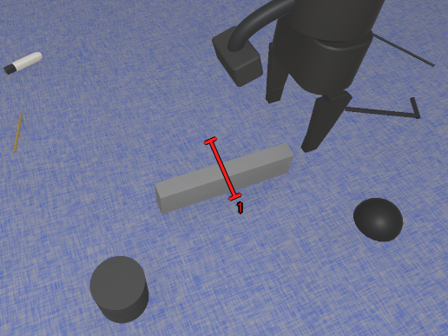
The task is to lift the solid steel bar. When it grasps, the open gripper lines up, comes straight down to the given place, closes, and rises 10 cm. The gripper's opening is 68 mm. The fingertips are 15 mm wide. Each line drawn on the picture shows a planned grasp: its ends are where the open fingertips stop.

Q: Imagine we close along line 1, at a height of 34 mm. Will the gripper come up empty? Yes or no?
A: Yes
